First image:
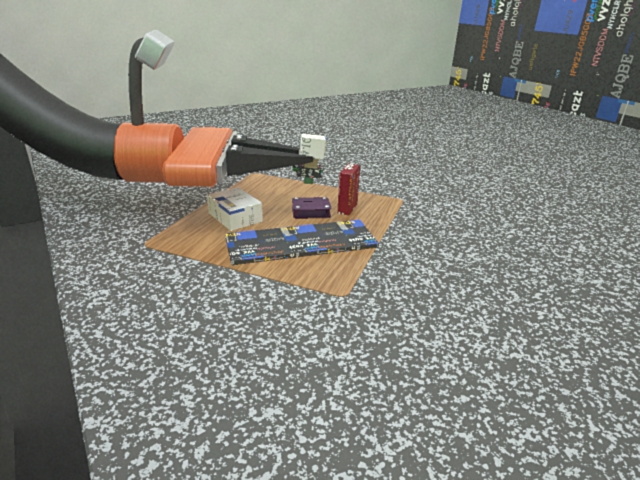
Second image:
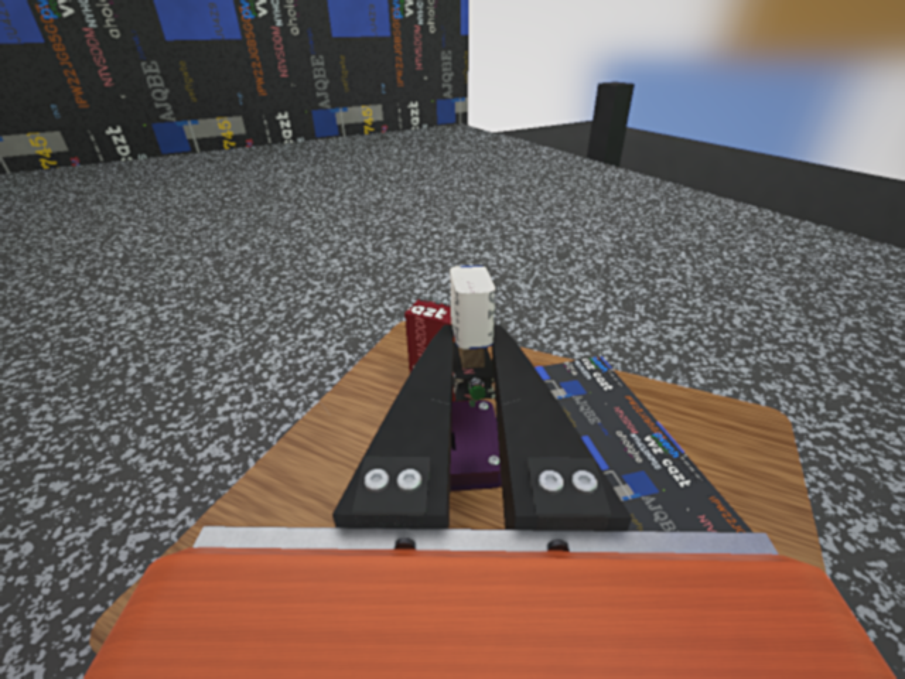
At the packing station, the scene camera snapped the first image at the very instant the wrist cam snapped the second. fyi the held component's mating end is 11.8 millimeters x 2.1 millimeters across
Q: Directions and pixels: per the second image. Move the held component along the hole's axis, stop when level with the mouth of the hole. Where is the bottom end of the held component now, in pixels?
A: [470, 441]
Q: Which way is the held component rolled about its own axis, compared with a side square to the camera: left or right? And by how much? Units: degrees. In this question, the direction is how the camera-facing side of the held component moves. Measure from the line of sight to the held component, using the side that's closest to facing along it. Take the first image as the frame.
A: Hard to tell from this view: somewhere between 26 deg left and 23 deg right. I'd look again from closer, or from another side.
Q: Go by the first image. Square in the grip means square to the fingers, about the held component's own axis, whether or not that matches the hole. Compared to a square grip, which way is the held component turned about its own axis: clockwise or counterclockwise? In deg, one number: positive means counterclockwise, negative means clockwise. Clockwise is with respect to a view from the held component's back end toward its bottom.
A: 6
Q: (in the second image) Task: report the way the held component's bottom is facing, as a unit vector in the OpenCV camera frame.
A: [0.02, 0.89, 0.46]
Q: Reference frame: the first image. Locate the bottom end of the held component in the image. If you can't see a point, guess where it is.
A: [308, 183]
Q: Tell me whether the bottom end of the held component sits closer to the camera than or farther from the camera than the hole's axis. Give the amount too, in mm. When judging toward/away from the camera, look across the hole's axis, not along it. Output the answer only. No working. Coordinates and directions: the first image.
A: closer, 8.6 mm
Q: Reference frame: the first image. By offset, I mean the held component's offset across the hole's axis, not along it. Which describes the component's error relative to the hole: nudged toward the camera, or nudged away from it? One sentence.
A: It's nudged toward the camera.
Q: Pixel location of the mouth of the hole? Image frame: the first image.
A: [307, 201]
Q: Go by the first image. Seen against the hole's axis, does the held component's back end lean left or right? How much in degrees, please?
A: right, 6 deg
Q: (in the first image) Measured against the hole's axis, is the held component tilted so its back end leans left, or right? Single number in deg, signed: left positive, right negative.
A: -6
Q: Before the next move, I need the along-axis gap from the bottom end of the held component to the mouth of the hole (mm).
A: 28.0 mm
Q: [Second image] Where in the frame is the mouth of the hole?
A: [453, 441]
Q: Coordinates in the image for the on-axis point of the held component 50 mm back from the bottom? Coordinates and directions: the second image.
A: [471, 300]
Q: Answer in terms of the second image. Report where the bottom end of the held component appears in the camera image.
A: [471, 399]
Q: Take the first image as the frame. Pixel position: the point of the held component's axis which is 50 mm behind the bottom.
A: [313, 144]
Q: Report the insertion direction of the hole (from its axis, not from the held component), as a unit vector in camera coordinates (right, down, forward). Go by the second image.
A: [0.01, 0.83, 0.56]
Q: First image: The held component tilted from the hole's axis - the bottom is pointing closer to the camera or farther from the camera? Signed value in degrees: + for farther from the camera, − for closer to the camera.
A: -1
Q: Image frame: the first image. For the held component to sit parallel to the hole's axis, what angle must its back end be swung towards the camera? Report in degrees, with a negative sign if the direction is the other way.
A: 1
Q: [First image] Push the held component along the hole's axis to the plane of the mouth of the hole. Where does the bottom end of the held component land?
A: [307, 204]
